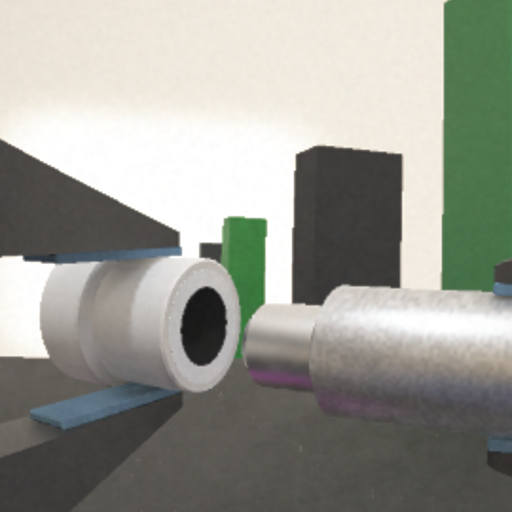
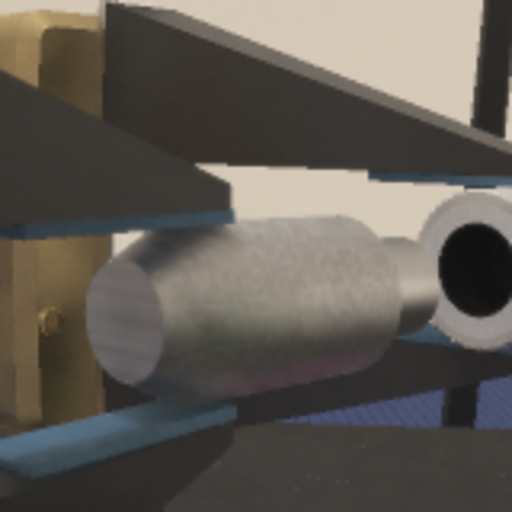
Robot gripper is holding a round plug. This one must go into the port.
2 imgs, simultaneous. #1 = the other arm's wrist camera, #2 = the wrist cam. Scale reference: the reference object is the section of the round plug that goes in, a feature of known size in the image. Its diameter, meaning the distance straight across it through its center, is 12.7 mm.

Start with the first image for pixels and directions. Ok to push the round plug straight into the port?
No. Move the round plug 1.7 mm up in the image and 2.6 mm farther from the camera. Then push it straight in.
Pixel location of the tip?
(257,343)
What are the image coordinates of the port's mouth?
(204,326)
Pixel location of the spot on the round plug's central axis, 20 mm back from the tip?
(381,355)
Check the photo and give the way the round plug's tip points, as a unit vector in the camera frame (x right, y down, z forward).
[-0.93, -0.01, 0.37]
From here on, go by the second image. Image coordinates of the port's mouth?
(477,270)
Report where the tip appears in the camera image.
(408,284)
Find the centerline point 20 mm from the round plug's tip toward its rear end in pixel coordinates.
(304,298)
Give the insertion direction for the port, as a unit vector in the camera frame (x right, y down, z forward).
[0.51, 0.00, 0.86]
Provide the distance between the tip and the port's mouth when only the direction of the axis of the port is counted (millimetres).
12.0
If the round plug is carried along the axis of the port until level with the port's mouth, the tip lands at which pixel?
(459,276)
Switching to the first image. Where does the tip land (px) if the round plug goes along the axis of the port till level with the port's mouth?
(194,335)
